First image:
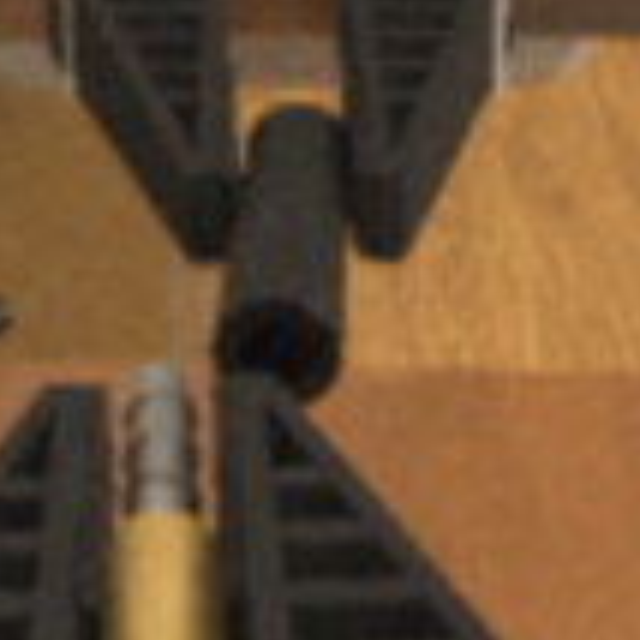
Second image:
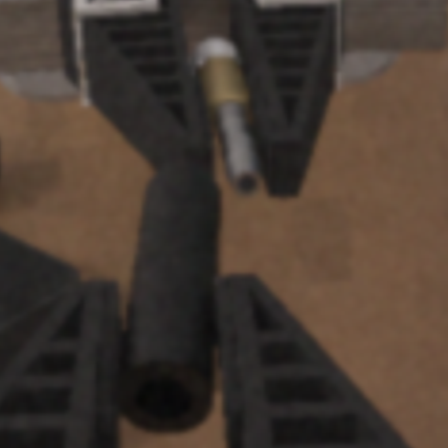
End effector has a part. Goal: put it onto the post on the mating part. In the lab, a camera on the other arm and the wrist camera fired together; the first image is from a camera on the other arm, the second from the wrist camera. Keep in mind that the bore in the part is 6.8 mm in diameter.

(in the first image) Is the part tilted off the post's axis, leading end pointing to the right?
no
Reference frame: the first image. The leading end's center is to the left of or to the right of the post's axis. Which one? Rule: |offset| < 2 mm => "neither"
right
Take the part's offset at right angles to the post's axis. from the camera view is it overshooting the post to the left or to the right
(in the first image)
to the right
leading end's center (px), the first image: (277, 356)
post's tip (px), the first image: (160, 386)
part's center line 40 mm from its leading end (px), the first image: (295, 174)
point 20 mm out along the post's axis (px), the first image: (159, 279)
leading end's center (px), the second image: (183, 196)
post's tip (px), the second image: (247, 184)
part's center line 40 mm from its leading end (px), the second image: (168, 360)
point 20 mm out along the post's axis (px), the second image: (264, 252)
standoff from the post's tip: 3 mm
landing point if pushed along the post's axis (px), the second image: (181, 185)
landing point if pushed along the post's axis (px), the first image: (279, 376)
